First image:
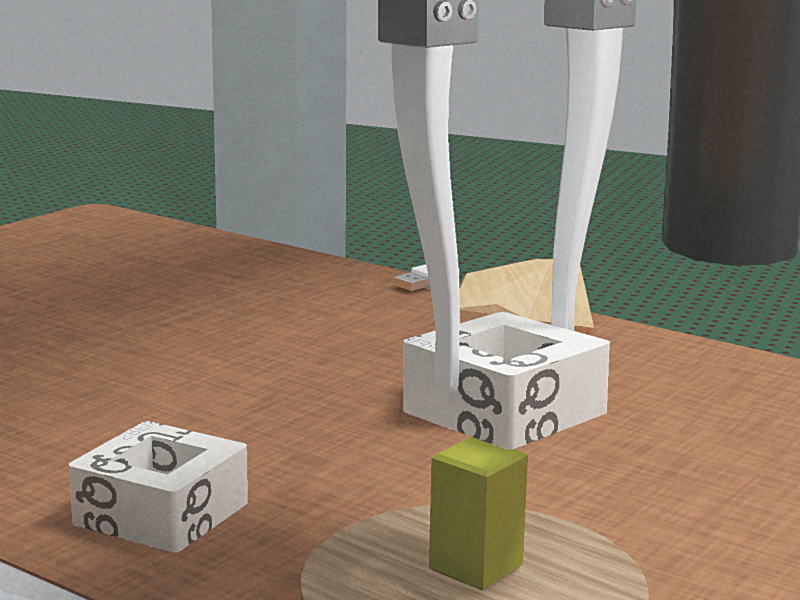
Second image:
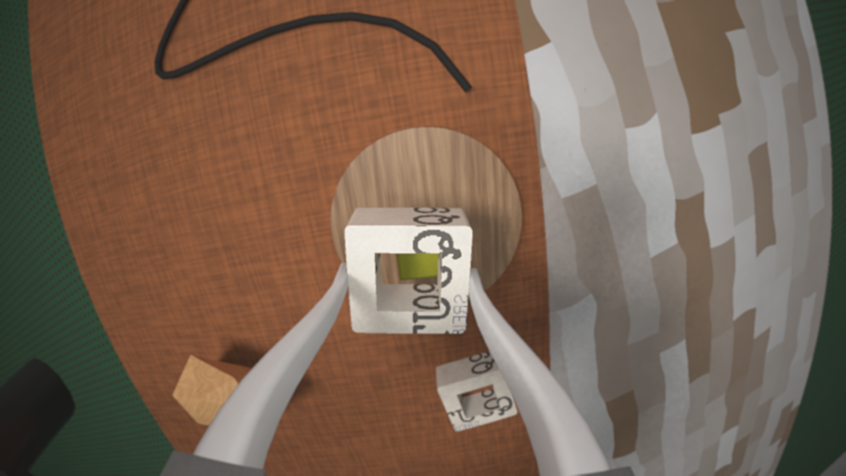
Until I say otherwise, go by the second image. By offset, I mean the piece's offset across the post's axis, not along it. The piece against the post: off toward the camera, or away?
toward the camera

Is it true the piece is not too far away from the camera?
Yes

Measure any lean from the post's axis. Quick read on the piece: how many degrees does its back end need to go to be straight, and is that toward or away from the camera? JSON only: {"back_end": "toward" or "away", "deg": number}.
{"back_end": "toward", "deg": 2}

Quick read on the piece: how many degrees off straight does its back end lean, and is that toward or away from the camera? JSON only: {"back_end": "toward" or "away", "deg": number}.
{"back_end": "away", "deg": 2}

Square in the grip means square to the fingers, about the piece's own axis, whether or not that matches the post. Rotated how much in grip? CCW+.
+2°

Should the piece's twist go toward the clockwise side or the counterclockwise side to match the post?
counterclockwise

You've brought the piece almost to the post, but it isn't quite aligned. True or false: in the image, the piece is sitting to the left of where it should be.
True

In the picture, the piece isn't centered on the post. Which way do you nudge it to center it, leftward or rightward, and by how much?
Rightward, 4.1 mm
